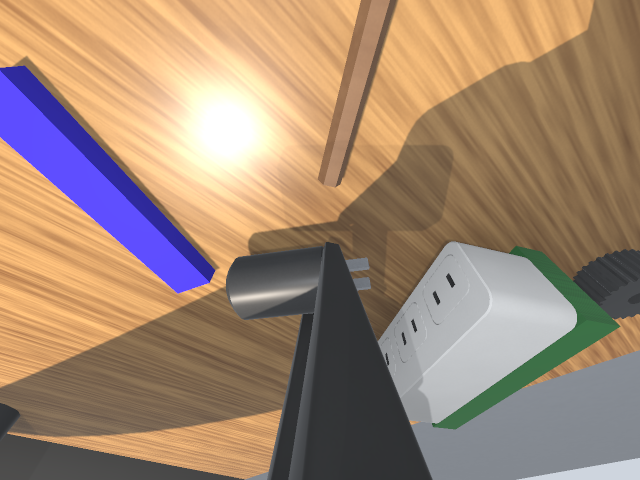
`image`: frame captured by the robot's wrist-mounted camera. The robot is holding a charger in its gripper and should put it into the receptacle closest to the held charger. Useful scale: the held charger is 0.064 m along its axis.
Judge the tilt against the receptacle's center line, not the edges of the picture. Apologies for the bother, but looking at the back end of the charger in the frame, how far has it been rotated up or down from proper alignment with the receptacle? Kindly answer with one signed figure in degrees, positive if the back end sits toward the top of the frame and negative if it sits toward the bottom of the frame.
-18°
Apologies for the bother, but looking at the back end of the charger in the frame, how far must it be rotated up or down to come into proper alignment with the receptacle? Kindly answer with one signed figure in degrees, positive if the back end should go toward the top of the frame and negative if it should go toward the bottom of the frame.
+18°
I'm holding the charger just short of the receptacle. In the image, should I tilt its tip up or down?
Down
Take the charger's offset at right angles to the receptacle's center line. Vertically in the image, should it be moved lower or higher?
Lower
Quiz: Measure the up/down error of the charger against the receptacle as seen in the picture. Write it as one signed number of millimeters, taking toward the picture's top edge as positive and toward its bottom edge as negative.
+0.8 mm
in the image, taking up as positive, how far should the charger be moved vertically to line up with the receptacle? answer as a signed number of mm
-0.8 mm
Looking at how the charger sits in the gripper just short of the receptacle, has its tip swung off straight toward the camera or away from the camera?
Its tip has swung 17° toward the camera.
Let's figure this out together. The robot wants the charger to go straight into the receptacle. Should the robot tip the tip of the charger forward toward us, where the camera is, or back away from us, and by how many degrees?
Back away from us, 17 degrees.
